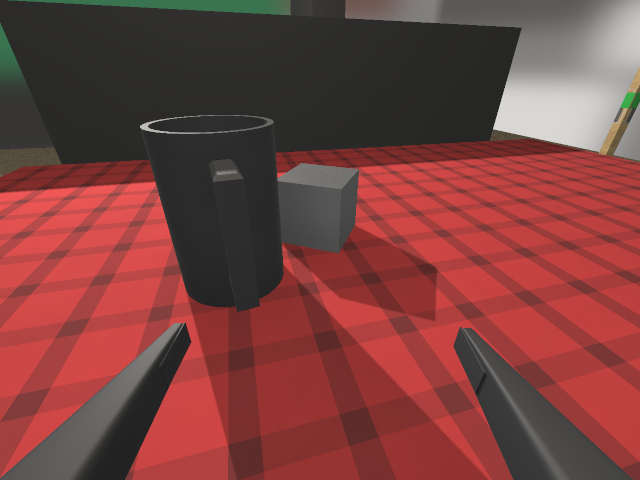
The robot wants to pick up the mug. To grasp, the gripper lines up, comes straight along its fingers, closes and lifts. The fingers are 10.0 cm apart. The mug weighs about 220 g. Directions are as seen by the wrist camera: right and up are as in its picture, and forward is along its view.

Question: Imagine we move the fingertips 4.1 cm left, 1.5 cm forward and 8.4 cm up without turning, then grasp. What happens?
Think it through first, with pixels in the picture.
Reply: Open fingertips: (107, 124) and (342, 126)
Their height above the table: 10.9 cm
Way in: clear.
Between the pads: nothing. They close 0.8 cm short of it.
Answer: The fingers miss it, and close on air.
